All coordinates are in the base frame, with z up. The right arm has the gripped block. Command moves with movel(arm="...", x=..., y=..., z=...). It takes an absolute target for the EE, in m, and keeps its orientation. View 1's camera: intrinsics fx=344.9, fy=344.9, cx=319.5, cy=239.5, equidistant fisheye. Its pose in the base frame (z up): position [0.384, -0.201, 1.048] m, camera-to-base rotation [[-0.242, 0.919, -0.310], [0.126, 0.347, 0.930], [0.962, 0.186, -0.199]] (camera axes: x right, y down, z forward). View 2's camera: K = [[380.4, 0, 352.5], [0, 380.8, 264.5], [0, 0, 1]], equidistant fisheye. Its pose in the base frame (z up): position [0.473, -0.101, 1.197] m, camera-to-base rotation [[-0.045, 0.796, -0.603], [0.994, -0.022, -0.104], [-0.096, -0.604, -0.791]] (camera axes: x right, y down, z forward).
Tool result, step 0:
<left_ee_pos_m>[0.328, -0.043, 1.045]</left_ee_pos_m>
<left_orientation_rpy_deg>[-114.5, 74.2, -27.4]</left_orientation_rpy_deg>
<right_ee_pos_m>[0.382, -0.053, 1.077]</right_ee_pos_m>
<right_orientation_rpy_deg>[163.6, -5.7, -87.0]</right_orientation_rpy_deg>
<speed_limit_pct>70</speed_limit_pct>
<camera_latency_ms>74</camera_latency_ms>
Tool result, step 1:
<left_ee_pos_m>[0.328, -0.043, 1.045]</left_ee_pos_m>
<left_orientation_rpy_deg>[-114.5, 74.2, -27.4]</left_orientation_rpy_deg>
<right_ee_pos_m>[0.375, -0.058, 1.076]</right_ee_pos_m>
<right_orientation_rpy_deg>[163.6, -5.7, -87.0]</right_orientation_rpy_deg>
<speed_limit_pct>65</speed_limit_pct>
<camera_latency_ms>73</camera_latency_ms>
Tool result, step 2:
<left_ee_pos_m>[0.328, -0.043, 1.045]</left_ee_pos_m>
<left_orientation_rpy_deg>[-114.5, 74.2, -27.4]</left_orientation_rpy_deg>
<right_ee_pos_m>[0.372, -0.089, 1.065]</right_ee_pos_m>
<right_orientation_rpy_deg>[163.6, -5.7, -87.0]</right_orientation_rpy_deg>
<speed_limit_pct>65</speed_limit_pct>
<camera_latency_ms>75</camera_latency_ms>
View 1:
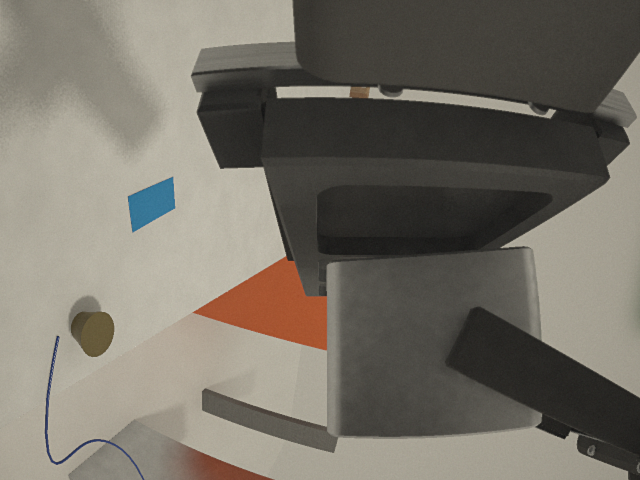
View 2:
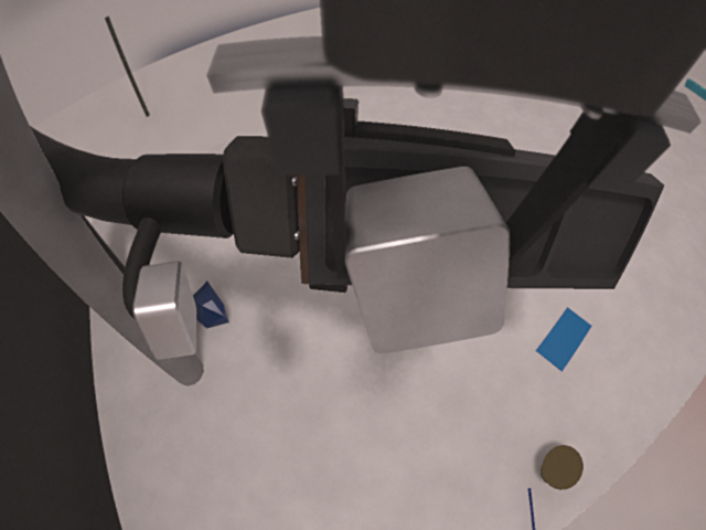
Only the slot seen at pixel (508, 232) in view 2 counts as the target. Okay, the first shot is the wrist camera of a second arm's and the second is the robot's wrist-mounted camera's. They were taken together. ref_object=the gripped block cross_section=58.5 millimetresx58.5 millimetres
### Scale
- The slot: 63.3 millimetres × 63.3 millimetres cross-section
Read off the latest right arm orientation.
[163.6, -5.7, -87.0]
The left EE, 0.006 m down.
movel(arm="left", x=0.328, y=-0.043, z=1.039)
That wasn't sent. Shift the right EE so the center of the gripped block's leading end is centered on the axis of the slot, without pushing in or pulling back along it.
movel(arm="right", x=0.371, y=-0.037, z=1.052)
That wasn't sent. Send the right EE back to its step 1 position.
movel(arm="right", x=0.375, y=-0.058, z=1.076)
